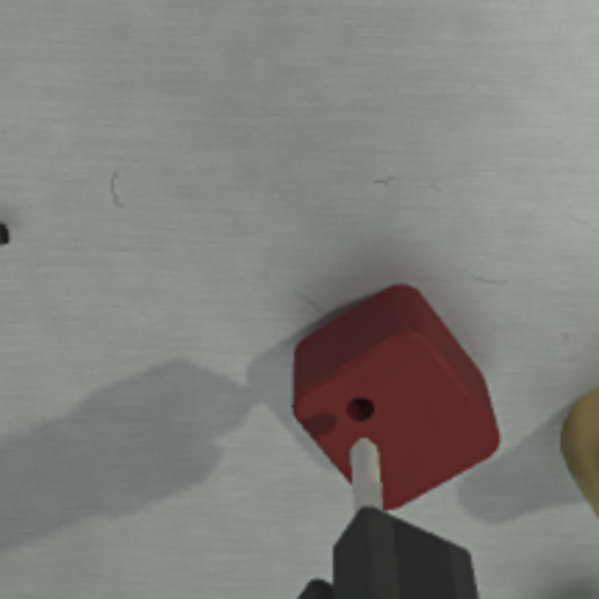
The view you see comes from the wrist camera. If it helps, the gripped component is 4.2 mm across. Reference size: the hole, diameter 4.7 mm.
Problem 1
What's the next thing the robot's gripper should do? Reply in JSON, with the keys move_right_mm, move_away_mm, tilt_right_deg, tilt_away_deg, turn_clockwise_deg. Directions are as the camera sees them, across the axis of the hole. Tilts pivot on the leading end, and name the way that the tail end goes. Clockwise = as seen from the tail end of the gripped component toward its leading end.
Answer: {"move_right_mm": -0.1, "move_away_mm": 0.2, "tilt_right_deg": 0, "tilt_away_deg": 0, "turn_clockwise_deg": 0}

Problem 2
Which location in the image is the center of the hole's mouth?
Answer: [360, 409]

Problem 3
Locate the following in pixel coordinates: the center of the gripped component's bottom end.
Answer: [363, 441]

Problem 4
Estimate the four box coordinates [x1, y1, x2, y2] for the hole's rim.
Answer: [346, 397, 374, 421]

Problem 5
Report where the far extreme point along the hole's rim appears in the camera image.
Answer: [361, 421]

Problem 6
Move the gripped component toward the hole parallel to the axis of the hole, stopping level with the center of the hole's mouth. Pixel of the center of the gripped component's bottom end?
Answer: [361, 408]

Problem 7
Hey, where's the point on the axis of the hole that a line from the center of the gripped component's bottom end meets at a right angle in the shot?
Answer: [362, 442]

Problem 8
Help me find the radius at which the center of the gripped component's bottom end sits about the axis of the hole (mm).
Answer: 0
